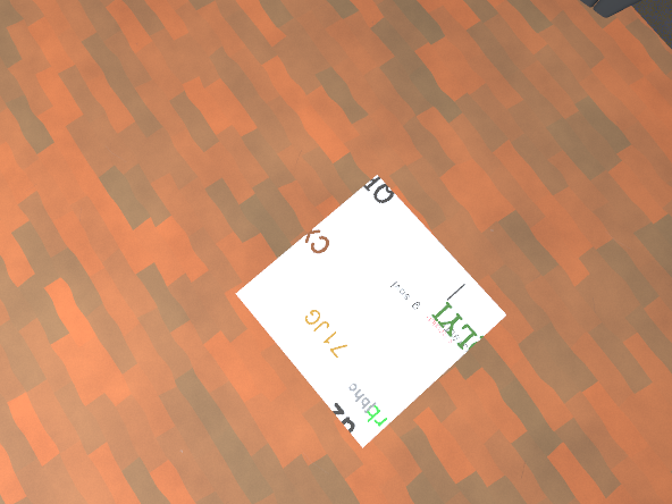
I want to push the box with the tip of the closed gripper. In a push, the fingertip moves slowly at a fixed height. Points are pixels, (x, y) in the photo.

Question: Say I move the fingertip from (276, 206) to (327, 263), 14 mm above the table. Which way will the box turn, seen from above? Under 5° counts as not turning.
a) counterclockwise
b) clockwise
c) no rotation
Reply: c
